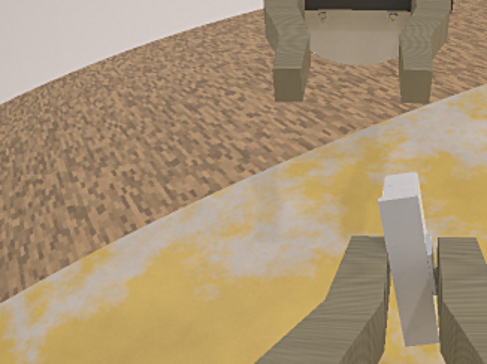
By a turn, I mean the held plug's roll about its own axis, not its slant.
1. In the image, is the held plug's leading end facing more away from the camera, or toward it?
away

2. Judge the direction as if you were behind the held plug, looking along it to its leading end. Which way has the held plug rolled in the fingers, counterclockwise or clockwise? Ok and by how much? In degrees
counterclockwise, 9°

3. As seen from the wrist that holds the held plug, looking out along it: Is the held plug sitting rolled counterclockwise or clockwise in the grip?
counterclockwise

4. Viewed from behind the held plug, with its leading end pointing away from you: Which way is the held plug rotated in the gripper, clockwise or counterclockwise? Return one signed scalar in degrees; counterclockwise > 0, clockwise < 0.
9

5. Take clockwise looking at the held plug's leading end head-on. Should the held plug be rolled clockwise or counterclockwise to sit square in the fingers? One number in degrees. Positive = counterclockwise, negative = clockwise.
9
